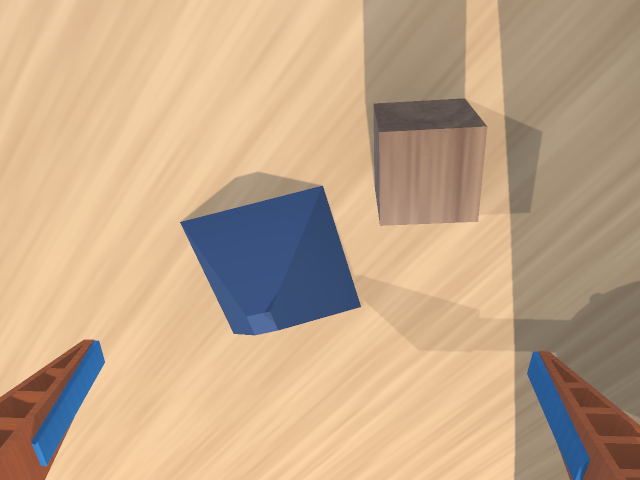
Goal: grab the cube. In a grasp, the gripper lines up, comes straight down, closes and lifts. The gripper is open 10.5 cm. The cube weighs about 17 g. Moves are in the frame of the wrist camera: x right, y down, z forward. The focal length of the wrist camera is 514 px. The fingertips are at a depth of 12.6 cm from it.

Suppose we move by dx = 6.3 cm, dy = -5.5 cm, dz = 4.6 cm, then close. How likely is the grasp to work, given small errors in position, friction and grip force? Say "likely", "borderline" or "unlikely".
likely
